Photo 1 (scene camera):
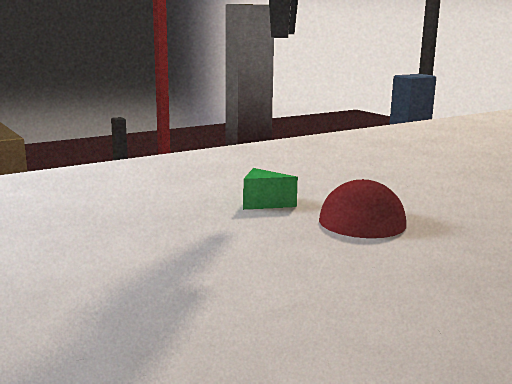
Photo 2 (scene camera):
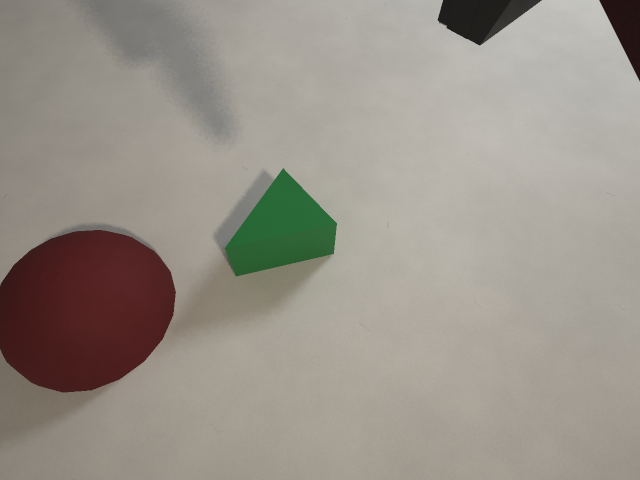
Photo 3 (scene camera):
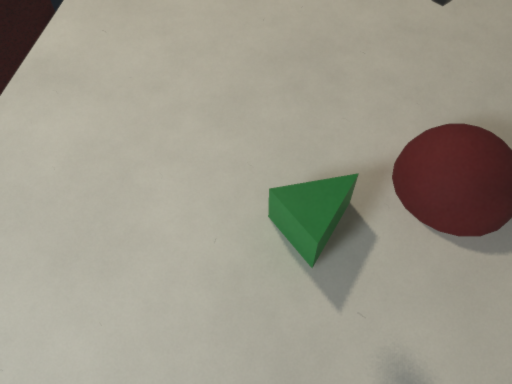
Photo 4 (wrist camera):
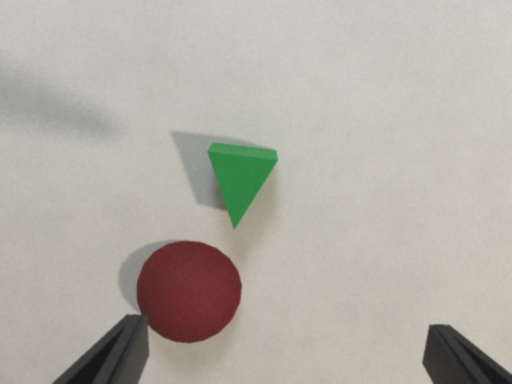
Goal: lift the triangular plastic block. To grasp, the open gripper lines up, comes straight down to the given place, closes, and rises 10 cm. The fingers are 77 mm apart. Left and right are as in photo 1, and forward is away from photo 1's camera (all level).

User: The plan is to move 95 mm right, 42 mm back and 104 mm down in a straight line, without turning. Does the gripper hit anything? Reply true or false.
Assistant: false
